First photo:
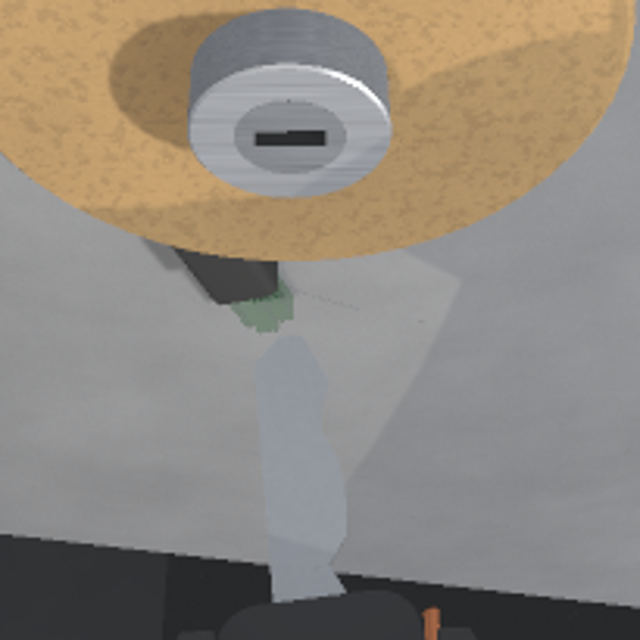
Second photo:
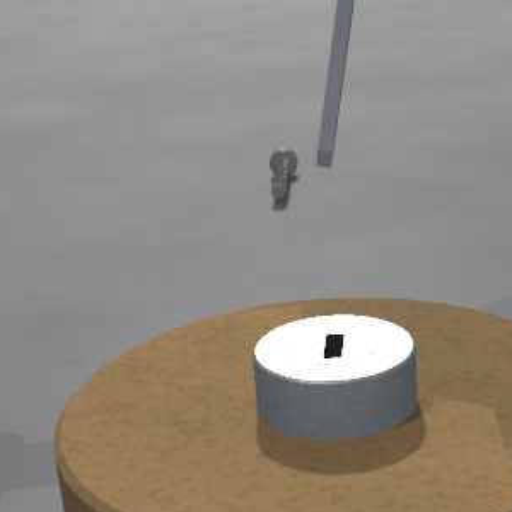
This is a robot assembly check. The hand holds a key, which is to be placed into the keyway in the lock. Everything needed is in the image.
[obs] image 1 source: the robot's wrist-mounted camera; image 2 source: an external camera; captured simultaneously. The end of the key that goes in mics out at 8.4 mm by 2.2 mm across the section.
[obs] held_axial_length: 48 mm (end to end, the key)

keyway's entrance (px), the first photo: (290, 138)
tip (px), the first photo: (290, 339)
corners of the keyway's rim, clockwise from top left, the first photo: (253, 131), (326, 130), (326, 145), (255, 145)
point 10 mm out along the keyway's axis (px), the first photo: (290, 200)
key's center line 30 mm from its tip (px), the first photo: (317, 621)
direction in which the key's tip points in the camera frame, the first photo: [-0.13, -0.90, 0.41]
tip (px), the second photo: (323, 165)
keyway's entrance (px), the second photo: (333, 346)
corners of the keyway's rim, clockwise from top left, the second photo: (326, 334), (344, 334), (341, 358), (322, 358)
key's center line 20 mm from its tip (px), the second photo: (342, 27)
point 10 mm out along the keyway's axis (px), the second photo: (330, 287)
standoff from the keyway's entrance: 29.6 mm
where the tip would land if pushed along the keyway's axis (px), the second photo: (333, 346)
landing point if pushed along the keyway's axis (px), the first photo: (290, 138)
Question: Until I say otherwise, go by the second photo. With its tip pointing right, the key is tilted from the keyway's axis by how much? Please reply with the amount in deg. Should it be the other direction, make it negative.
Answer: -11
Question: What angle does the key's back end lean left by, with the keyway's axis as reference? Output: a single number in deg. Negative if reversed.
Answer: -11
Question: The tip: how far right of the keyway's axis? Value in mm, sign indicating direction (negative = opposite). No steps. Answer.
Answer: 0.0
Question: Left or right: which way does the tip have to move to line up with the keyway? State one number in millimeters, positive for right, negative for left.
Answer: 0.0
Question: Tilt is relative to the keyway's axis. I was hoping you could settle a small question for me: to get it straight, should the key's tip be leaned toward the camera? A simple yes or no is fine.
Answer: No
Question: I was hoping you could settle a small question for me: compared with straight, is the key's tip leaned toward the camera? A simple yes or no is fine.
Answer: Yes
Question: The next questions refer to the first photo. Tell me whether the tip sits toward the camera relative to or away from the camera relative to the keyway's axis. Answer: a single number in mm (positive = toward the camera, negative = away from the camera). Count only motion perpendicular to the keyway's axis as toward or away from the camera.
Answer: 0.0
